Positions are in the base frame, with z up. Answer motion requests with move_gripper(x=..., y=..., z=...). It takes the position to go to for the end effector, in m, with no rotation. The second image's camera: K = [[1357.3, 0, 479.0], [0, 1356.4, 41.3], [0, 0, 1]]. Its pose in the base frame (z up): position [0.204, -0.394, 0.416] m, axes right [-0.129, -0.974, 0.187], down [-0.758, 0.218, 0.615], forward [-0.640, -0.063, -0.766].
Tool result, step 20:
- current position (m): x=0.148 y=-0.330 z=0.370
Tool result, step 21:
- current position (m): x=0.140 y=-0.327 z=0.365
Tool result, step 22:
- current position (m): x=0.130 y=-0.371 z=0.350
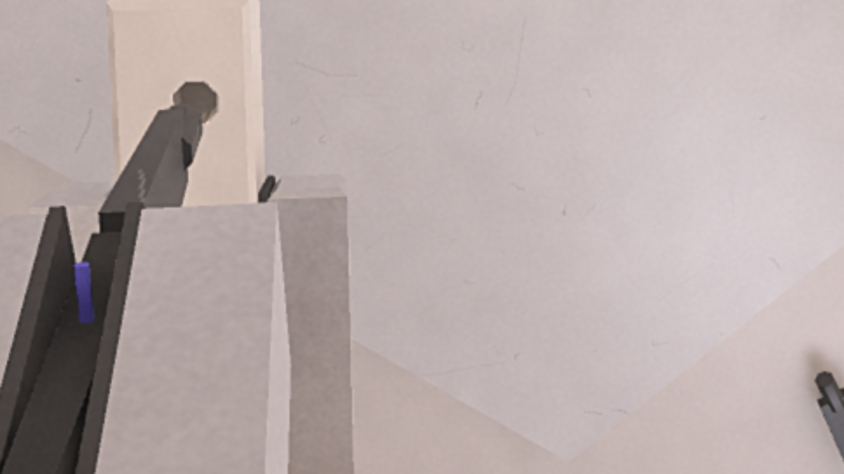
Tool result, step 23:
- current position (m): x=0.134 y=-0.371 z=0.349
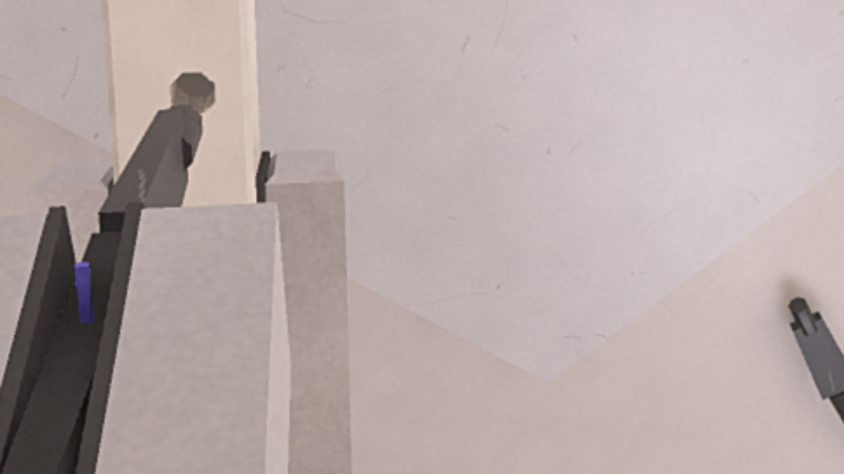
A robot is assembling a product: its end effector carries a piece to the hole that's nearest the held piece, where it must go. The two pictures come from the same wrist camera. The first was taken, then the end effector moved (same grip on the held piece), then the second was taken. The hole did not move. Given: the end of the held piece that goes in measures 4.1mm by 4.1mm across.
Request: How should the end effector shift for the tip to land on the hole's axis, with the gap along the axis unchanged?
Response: move_gripper(x=0.134, y=-0.371, z=0.349)

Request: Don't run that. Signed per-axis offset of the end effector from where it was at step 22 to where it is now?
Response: x=0.004 y=0.000 z=-0.001

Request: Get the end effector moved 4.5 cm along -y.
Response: move_gripper(x=0.134, y=-0.416, z=0.349)
